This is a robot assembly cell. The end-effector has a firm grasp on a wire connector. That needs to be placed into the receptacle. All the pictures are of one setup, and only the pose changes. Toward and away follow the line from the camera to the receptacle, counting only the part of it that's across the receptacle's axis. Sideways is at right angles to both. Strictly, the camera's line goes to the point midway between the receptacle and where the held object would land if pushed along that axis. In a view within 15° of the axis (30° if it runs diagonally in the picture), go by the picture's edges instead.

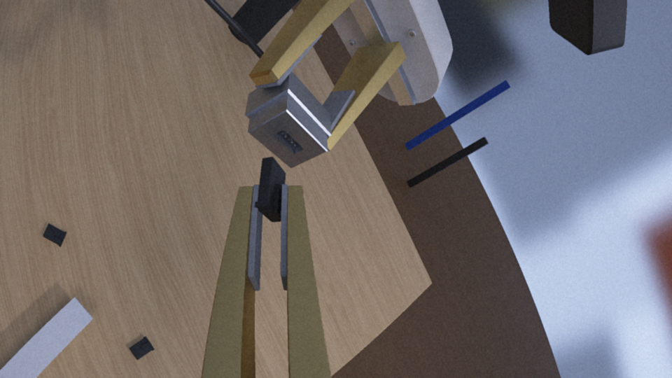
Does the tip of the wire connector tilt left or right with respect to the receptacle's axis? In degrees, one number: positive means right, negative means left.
3

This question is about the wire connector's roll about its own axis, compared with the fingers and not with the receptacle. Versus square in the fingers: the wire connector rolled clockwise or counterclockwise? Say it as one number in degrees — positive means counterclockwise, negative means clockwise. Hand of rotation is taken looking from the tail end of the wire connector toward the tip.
19
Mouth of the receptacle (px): [288, 142]

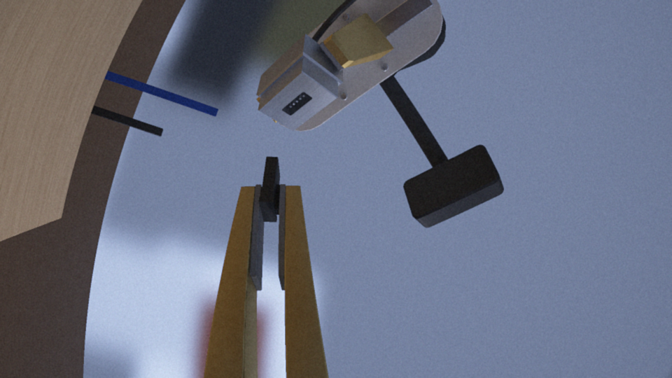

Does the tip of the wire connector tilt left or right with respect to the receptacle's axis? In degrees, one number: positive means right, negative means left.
0

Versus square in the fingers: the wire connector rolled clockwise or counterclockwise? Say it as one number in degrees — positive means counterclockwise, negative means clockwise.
0
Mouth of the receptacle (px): [296, 104]

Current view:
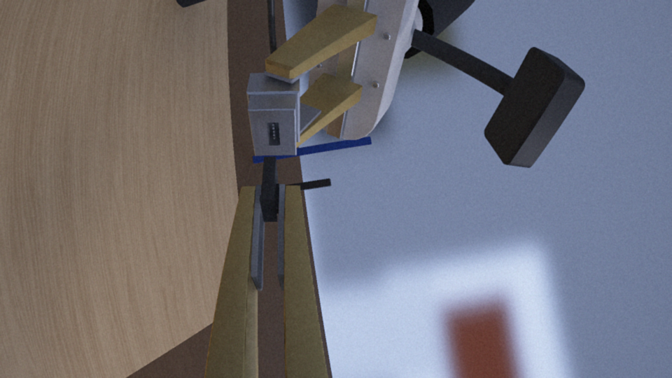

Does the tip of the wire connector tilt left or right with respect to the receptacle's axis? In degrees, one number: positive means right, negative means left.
0

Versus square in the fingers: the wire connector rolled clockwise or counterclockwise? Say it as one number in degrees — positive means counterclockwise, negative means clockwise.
0
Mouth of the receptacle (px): [273, 134]

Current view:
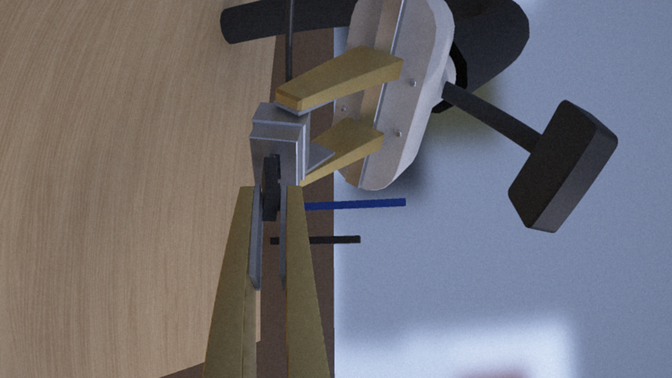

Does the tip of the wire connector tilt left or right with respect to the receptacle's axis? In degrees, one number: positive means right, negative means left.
-15

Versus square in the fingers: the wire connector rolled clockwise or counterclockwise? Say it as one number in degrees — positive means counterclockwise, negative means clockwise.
-10
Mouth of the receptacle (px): [274, 166]

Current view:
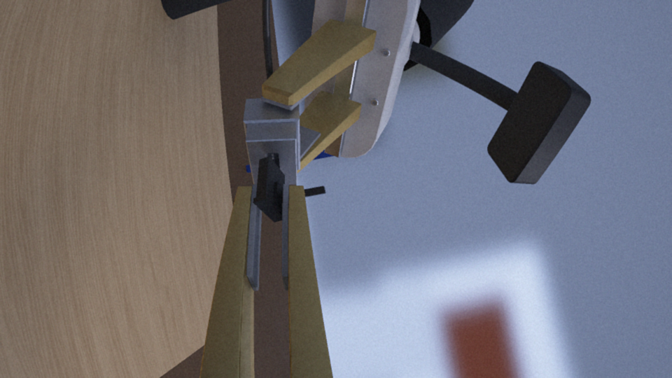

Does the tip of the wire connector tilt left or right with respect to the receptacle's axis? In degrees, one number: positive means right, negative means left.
2

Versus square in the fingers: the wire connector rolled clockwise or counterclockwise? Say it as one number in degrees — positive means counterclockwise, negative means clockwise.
25
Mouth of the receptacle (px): [273, 164]

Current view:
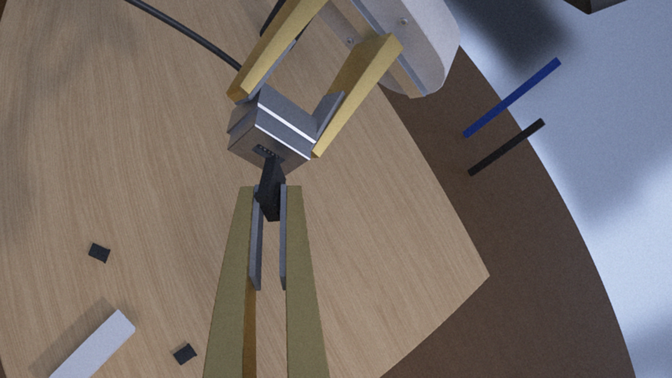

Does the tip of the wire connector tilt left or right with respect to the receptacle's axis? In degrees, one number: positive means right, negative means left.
4

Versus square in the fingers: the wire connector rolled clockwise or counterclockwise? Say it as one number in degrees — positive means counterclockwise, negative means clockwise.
14
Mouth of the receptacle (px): [268, 155]

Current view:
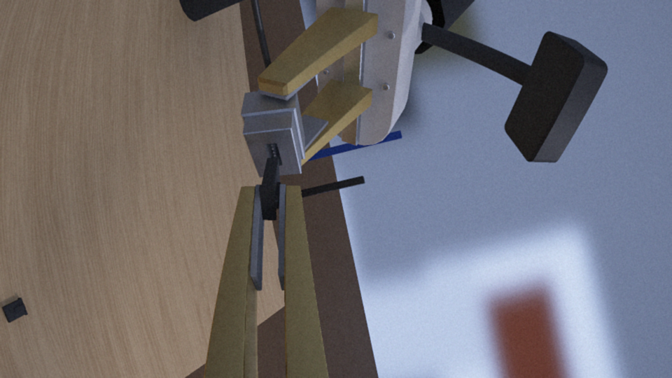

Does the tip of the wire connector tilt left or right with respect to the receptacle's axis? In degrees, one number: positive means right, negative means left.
4

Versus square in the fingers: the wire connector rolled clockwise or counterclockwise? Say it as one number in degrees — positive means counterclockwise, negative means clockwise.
0
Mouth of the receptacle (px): [273, 155]

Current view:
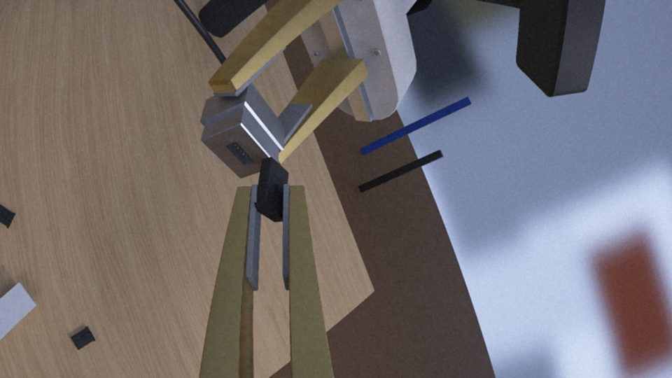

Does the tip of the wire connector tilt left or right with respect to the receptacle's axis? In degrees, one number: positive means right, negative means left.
4

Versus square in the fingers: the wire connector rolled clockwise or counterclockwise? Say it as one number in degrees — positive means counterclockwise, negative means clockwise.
27
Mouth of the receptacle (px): [240, 154]
